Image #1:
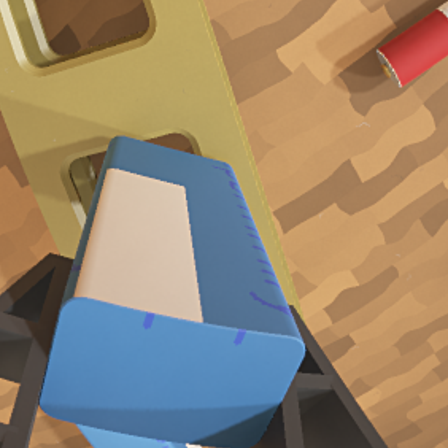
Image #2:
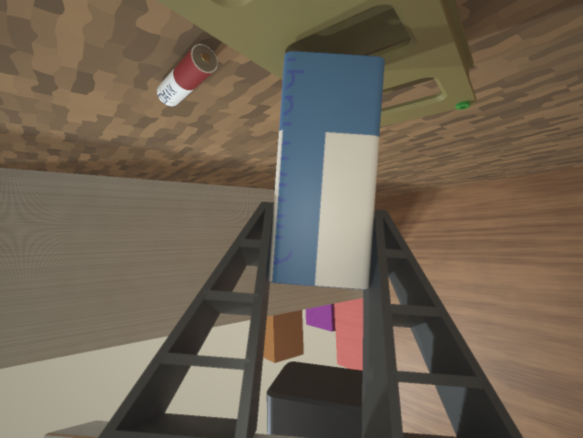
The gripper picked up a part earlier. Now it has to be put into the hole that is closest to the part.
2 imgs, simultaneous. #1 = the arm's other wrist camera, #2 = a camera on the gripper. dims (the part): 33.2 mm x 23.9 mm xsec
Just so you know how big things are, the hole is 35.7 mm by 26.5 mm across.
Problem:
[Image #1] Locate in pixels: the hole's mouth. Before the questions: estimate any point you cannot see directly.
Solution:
(138, 191)
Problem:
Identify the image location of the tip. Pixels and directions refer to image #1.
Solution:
(162, 190)
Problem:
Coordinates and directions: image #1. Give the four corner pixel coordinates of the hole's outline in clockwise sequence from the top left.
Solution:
(62, 163), (185, 130), (215, 217), (95, 245)
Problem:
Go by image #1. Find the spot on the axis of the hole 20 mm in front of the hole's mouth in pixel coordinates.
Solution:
(125, 225)
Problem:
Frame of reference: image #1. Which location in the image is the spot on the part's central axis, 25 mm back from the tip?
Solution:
(163, 232)
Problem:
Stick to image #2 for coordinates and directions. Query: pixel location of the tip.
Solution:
(331, 69)
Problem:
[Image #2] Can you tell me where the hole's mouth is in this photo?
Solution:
(350, 49)
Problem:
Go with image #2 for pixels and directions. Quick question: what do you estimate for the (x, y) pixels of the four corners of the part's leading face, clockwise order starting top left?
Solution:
(284, 50), (387, 56), (370, 86), (286, 80)
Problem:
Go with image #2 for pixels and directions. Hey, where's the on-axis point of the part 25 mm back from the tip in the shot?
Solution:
(326, 139)
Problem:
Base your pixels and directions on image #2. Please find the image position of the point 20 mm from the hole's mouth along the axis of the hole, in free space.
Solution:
(353, 106)
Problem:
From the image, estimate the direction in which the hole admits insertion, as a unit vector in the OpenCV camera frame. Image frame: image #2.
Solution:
[-0.04, -1.00, 0.07]
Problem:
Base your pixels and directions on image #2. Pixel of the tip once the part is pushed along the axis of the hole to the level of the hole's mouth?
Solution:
(331, 57)
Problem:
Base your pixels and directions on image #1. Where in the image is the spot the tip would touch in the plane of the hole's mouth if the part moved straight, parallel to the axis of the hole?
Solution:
(164, 183)
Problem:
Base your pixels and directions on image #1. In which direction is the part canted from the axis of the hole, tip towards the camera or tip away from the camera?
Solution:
away
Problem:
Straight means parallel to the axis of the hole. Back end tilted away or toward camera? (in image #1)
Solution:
toward
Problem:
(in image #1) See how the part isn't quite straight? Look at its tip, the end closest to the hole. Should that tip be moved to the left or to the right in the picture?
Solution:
Right
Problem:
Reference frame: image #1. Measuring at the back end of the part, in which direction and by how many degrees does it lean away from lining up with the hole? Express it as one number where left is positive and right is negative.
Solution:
-6°
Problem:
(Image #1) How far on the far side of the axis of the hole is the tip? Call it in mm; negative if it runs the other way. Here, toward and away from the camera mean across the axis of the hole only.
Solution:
-4.8
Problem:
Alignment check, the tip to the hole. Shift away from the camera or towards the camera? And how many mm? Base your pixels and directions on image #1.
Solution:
away, 4.8 mm
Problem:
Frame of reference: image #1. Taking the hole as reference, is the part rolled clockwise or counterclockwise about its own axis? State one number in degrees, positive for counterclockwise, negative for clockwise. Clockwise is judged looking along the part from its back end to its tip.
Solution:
-34
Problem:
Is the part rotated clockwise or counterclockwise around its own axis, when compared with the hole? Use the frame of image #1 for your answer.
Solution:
clockwise
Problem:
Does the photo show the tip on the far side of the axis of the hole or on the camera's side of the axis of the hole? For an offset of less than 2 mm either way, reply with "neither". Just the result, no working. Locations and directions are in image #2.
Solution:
far side
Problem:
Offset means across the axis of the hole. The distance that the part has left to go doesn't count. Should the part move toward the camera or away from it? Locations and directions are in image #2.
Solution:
toward
